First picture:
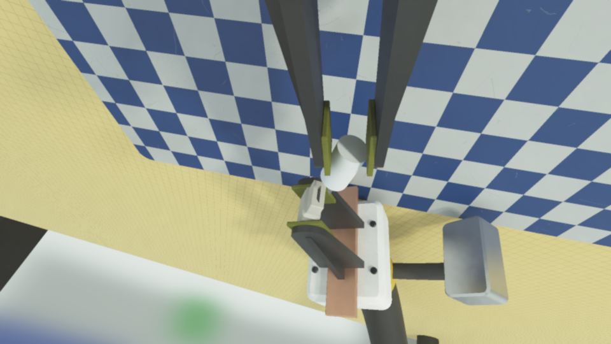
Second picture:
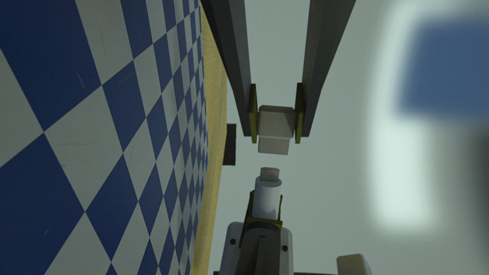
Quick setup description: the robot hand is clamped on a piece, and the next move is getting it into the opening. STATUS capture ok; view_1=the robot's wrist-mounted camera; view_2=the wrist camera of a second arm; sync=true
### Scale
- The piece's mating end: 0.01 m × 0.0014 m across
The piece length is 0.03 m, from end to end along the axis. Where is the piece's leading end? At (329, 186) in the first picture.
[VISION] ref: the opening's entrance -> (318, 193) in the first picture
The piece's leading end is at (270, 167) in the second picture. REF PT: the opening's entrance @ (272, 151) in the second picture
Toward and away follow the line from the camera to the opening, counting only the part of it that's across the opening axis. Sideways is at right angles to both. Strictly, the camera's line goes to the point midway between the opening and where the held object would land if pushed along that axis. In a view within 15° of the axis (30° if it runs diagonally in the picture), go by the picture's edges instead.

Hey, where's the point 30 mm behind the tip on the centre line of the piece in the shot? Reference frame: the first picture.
(353, 148)
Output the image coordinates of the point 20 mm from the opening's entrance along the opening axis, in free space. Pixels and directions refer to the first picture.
(331, 172)
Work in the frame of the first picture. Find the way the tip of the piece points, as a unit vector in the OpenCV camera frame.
[-0.26, 0.54, 0.80]
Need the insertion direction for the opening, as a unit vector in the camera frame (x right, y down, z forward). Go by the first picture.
[-0.26, 0.54, 0.80]
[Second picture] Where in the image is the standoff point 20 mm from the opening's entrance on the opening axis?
(268, 185)
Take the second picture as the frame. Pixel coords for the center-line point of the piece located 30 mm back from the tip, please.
(264, 215)
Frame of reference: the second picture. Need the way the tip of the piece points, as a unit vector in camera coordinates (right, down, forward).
[0.07, -0.94, -0.32]
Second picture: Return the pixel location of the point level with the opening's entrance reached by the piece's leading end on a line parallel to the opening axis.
(271, 153)
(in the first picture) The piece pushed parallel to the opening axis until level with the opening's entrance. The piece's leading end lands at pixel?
(323, 194)
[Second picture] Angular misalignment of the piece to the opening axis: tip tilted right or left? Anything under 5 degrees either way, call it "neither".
neither
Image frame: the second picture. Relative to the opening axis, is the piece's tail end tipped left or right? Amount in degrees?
0 degrees
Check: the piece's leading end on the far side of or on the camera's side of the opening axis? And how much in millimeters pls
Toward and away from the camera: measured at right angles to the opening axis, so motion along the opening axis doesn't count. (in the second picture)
camera's side, 2.7 mm
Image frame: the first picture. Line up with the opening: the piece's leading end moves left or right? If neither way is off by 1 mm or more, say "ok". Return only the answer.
left
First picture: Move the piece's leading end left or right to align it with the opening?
left
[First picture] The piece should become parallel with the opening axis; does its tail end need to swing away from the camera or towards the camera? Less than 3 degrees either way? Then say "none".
none
